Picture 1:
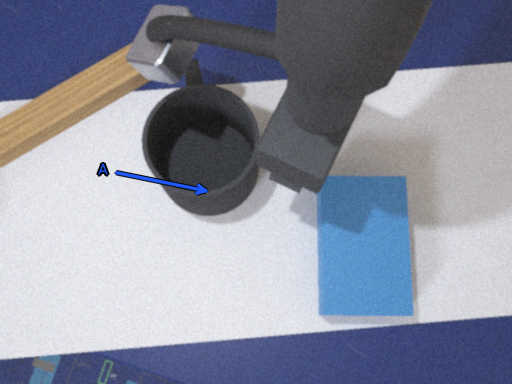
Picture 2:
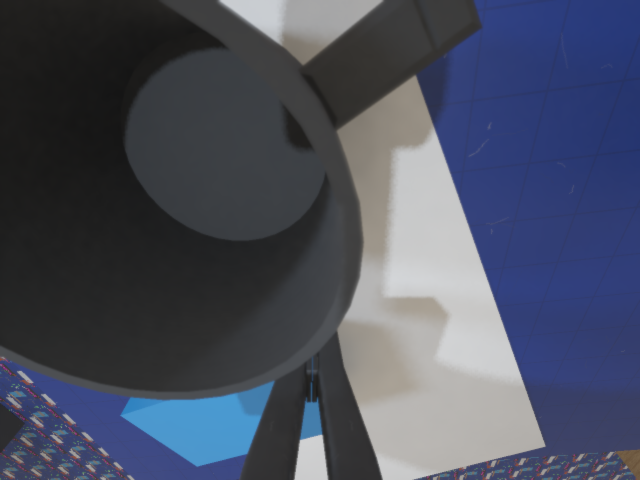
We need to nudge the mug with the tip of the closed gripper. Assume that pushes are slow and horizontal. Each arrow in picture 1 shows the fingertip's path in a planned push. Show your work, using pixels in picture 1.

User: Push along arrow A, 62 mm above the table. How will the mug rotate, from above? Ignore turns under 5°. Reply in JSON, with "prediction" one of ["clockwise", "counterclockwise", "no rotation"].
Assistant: Center of mass: (205, 150)
Path: (116, 172) to (205, 190)
Looking along the push, its line passes 39 mm right of the center of mass.
Pushing on the right turns it counterclockwise.
Answer: {"prediction": "counterclockwise"}
